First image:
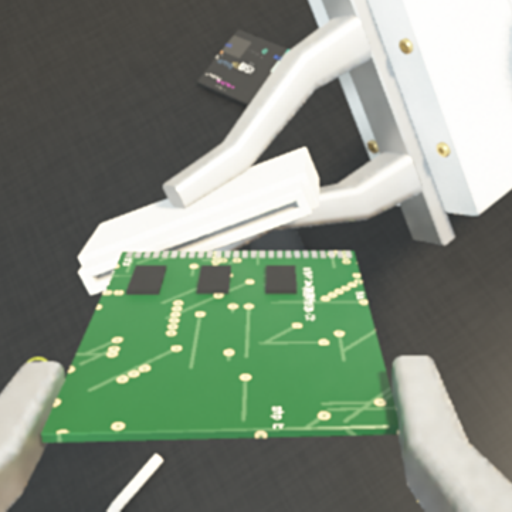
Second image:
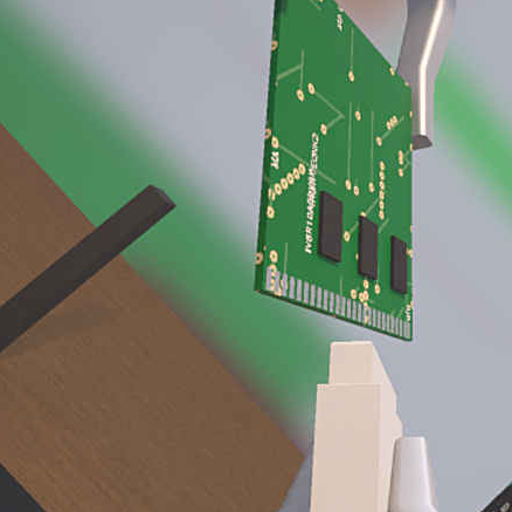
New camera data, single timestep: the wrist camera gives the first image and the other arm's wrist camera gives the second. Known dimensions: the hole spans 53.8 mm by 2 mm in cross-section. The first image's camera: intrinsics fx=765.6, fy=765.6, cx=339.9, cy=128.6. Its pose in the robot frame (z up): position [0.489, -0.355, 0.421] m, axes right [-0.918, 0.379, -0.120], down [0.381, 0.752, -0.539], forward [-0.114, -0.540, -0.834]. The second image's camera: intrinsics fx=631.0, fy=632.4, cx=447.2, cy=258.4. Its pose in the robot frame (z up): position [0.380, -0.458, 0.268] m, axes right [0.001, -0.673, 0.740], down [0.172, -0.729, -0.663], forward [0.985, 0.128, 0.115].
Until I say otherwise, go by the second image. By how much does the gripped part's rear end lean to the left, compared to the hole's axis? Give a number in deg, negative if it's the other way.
1
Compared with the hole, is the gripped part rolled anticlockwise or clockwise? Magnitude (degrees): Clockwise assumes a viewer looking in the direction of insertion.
clockwise, 23 degrees
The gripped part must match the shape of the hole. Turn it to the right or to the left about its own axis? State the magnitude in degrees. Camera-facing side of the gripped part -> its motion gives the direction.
right, 23 degrees
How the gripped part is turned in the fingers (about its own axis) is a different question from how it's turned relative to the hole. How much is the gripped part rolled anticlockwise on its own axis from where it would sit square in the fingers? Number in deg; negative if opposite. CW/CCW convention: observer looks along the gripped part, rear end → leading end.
-2
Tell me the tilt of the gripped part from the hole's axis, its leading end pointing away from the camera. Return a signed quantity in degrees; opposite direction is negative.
3
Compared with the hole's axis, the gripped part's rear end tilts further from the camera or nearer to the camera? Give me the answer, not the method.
nearer
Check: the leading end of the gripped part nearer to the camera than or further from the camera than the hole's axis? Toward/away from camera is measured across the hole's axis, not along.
nearer
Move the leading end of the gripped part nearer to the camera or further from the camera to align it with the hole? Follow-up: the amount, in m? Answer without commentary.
further, 0.011 m
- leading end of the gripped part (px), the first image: (239, 253)
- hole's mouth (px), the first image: (194, 243)
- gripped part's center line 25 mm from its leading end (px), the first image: (235, 304)
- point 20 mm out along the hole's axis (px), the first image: (180, 282)
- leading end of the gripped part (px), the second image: (348, 321)
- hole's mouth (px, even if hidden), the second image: (370, 373)
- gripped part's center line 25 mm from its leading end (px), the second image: (351, 200)
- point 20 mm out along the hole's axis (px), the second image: (373, 280)
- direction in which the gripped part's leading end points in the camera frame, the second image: [0.02, 0.96, -0.29]
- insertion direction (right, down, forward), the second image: [0.01, 0.94, -0.35]
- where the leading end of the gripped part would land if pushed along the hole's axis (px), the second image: (346, 363)
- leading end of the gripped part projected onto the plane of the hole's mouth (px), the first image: (242, 239)
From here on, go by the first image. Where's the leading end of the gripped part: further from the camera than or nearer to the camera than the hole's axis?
nearer
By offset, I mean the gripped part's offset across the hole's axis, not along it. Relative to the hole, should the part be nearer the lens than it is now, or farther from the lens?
Farther
